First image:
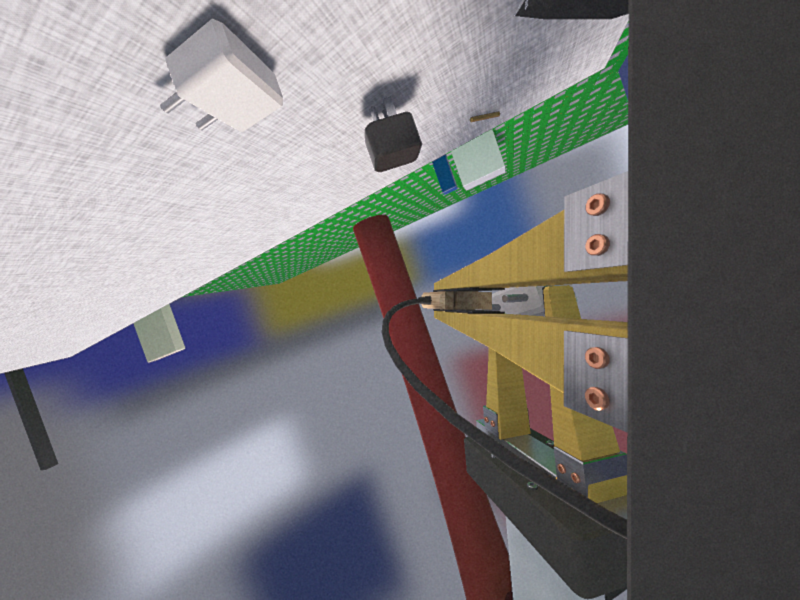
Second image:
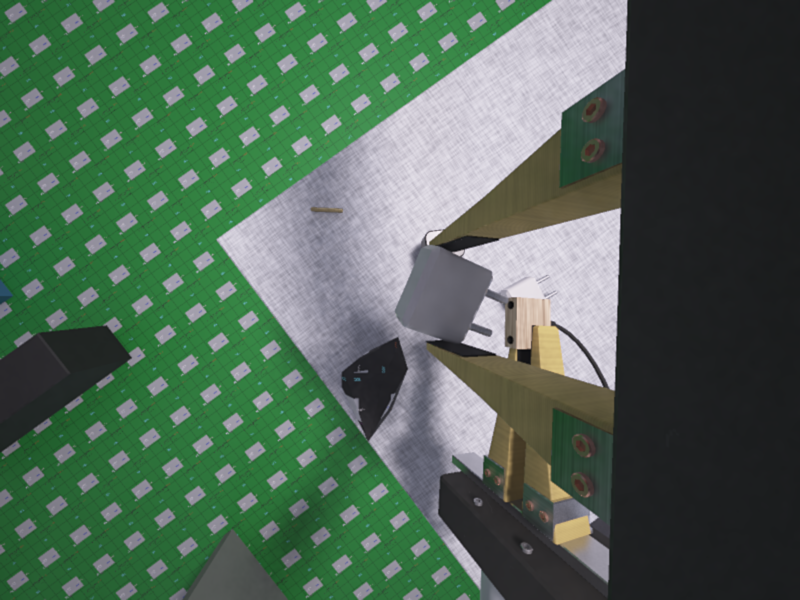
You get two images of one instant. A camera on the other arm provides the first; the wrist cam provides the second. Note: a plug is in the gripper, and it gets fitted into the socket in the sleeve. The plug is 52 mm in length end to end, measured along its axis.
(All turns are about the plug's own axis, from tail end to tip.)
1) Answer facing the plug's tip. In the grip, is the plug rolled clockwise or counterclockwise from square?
counterclockwise
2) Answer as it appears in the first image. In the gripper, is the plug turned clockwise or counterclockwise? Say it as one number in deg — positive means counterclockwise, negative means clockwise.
13.6
